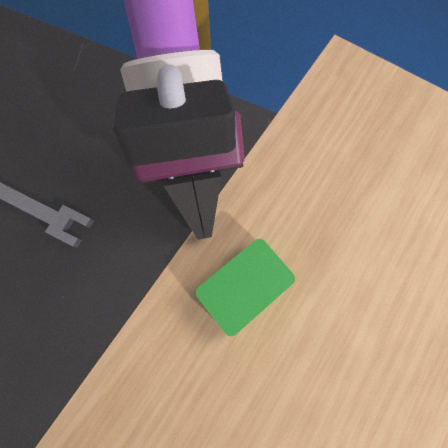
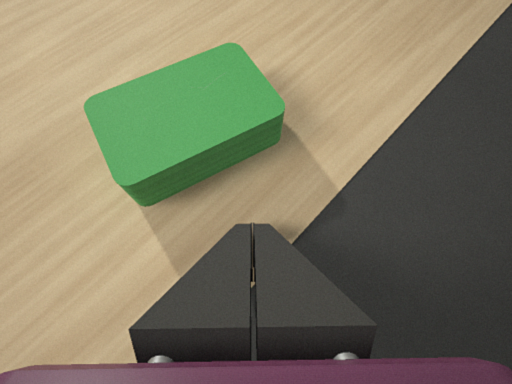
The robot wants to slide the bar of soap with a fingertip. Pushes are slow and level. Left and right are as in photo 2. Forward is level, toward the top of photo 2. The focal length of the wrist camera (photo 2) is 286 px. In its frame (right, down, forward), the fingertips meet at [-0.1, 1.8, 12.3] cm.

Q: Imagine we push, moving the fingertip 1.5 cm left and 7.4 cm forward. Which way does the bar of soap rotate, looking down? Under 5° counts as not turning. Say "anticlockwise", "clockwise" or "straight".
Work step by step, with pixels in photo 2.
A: The push goes from [252, 233] to [224, 98].
In photo 2, it goes mostly up.
The center of mass is at [190, 121]. Projected to the push's height, it's at [192, 128].
The push's line passes right of the center of mass.
Pushing up, right of the center of mass, turns it counterclockwise.
Answer: anticlockwise

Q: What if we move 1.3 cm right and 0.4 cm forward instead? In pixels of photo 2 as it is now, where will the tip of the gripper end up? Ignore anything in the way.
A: [281, 224]

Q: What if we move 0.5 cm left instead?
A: [239, 233]

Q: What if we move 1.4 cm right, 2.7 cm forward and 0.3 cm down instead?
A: [282, 181]
